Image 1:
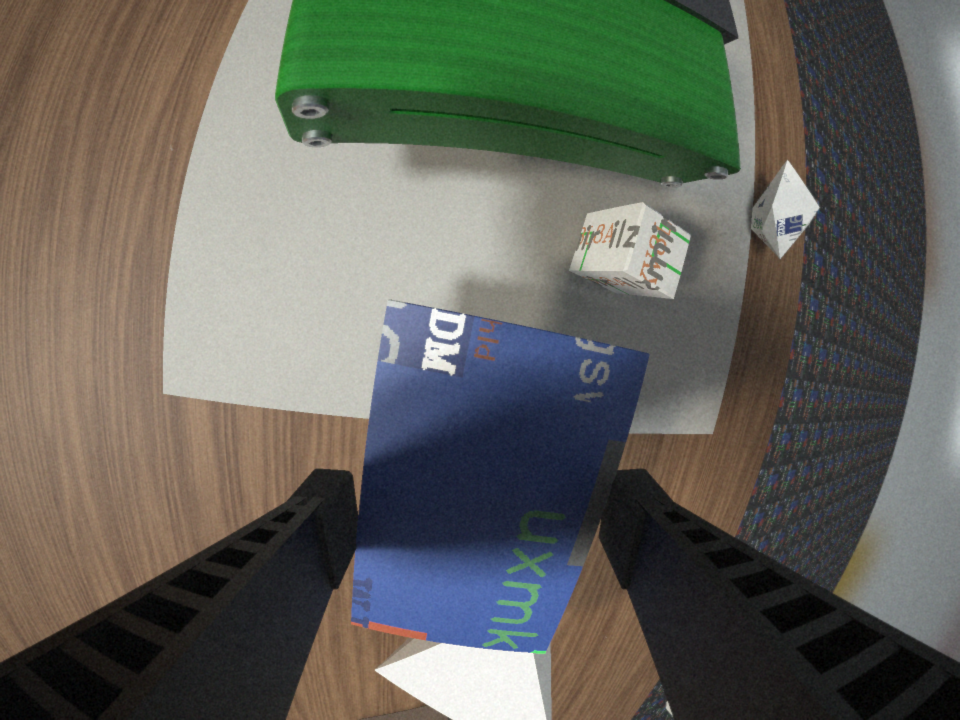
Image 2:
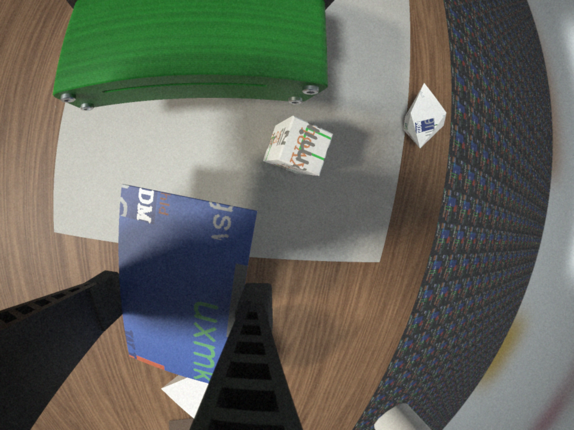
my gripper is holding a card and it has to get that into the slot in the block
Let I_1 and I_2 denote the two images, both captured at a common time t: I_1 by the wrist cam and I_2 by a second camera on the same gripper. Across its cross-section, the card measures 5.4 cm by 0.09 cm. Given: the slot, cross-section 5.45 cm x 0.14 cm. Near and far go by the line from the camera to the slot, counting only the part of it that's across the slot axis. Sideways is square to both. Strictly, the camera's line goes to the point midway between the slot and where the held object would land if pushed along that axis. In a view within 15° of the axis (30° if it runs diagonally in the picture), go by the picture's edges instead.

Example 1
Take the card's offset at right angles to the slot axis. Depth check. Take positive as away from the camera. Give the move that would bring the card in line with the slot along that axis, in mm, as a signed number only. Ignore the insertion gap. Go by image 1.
-7.3
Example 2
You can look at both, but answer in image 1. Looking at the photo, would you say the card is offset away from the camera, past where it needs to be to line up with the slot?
Yes
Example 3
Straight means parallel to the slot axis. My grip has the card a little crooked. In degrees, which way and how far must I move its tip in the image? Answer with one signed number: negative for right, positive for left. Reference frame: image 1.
10.3°
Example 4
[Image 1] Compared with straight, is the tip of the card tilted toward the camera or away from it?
The tip is tilted 4.3° away from the camera.
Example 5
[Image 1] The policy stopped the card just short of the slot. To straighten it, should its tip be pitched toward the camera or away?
Its tip should be pitched toward the camera.
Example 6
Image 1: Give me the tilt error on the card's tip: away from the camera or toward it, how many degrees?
Away from the camera, 4.3°
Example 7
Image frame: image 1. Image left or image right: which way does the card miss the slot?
Image left
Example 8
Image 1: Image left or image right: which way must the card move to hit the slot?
Image right
